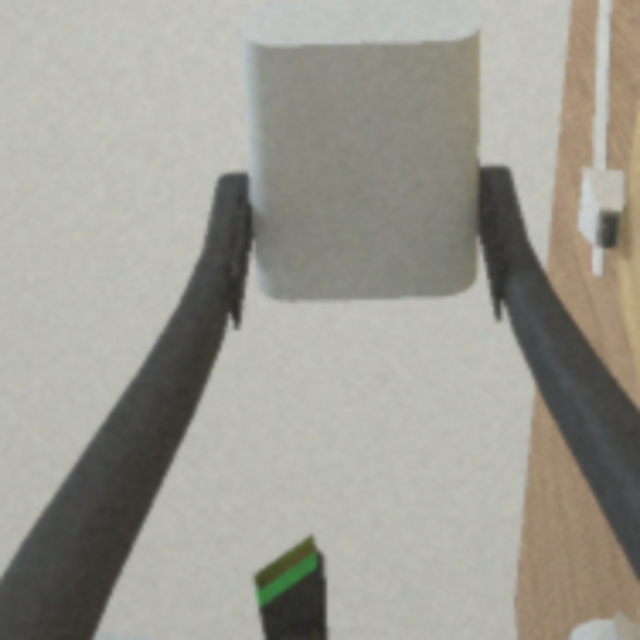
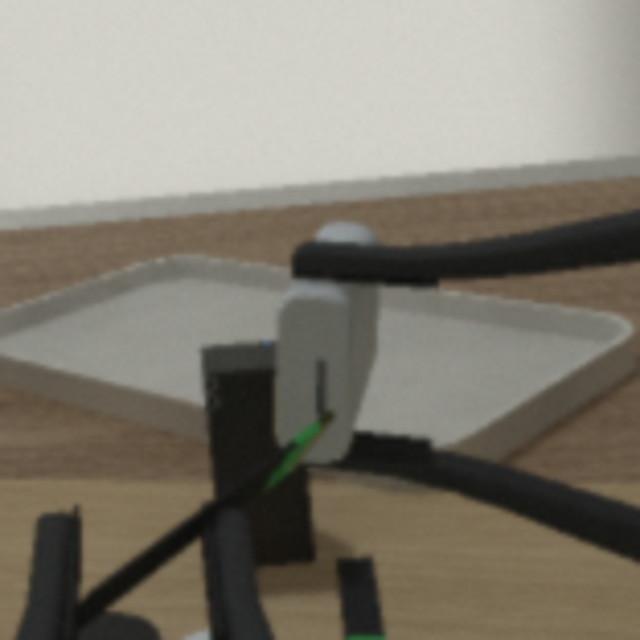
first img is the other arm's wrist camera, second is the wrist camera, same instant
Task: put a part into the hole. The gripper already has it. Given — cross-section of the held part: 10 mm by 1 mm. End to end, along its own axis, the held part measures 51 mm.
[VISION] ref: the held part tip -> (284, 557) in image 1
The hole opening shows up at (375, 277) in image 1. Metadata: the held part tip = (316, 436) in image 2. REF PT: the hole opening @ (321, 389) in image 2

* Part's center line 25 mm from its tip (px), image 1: (291, 617)
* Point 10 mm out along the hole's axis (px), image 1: (376, 335)
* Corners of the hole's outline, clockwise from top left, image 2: (317, 360), (326, 361), (324, 417), (316, 416)
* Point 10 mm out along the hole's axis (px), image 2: (311, 415)
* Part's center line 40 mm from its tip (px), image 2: (137, 571)
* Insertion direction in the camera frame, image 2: [0.31, -0.25, 0.92]
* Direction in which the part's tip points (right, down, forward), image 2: [0.62, -0.20, 0.76]
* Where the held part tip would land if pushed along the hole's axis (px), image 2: (360, 314)
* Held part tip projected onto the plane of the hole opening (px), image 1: (270, 312)

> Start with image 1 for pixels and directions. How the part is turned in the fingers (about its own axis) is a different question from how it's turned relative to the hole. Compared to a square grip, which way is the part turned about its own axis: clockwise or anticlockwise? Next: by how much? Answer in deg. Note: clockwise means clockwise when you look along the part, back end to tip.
Clockwise, 32 degrees

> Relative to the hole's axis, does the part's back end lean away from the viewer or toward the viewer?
Away

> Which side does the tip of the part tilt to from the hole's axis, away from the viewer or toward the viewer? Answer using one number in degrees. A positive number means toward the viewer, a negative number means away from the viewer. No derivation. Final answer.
+20

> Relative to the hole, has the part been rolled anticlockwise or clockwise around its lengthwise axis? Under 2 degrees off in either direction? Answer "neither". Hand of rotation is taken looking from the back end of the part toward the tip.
Clockwise

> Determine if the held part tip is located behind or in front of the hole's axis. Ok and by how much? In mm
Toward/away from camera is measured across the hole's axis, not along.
In front, 5.6 mm

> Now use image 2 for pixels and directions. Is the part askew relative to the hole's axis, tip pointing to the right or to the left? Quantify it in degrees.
Right, 20 degrees

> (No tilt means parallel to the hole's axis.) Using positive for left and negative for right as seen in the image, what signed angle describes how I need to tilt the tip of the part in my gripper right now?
20°

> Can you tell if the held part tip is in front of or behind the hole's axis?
In front

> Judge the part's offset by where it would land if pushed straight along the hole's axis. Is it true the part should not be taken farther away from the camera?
No
